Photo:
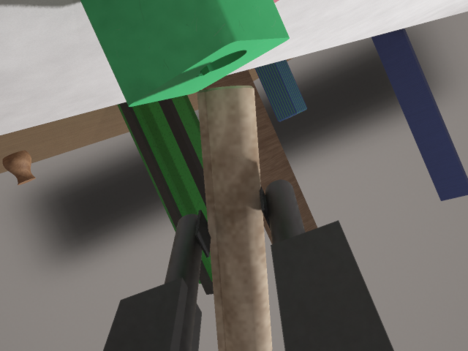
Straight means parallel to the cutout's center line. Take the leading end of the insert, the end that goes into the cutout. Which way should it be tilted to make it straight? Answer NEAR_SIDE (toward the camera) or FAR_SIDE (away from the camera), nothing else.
FAR_SIDE
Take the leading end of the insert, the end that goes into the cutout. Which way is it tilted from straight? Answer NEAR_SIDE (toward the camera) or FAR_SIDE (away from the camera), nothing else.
NEAR_SIDE
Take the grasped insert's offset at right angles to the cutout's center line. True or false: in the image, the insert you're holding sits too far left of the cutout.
True
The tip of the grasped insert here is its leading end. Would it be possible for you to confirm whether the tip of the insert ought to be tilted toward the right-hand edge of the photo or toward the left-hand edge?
It ought to be tilted toward the left-hand edge.
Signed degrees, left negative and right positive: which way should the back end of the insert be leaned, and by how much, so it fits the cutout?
+20°
